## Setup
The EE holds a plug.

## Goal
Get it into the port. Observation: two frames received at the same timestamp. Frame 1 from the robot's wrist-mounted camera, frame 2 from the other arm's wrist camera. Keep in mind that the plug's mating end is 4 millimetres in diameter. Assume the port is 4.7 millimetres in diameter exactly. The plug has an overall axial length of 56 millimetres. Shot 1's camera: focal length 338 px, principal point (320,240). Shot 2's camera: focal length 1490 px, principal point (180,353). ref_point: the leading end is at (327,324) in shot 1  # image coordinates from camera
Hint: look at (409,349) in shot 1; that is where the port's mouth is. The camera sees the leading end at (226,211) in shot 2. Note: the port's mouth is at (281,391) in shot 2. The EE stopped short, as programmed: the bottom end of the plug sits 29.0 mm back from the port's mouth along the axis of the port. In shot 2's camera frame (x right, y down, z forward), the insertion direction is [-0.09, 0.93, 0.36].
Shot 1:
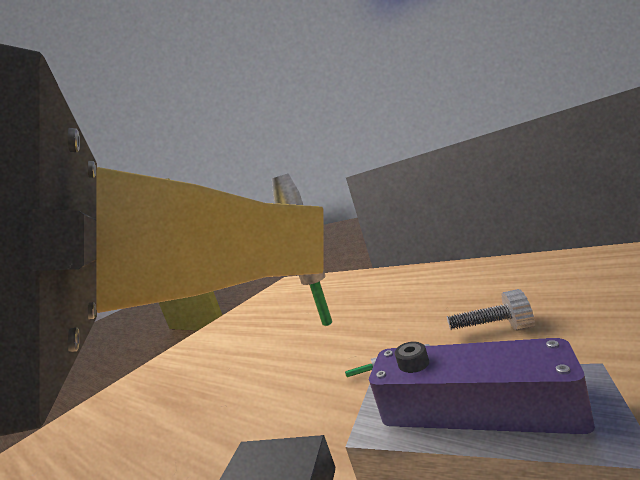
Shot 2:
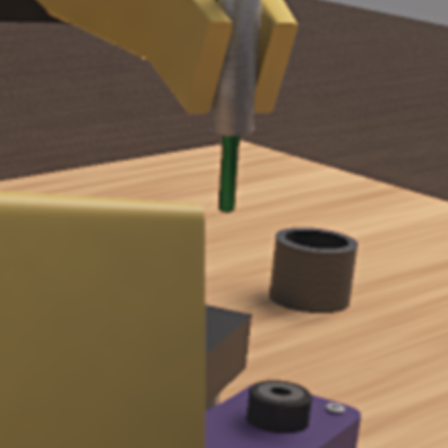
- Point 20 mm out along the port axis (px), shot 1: (397,307)
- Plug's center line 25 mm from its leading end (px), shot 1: (307,261)
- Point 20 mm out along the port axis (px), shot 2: (292,300)
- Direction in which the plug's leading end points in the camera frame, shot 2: [-0.05, 0.93, 0.37]
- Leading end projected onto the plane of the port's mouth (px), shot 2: (213,335)
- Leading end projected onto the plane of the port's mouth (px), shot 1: (350,392)
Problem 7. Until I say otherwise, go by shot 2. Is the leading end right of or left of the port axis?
Left
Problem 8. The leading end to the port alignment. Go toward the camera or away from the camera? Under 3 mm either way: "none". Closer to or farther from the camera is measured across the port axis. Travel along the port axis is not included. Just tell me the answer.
Toward
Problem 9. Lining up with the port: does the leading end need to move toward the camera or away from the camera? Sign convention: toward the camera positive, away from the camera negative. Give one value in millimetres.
28.7
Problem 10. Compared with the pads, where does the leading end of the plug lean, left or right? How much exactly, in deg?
2° right
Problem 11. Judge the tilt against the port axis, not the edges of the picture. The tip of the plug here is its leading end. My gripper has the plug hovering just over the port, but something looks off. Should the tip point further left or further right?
Further left.
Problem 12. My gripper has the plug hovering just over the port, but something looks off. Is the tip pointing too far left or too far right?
Too far right.
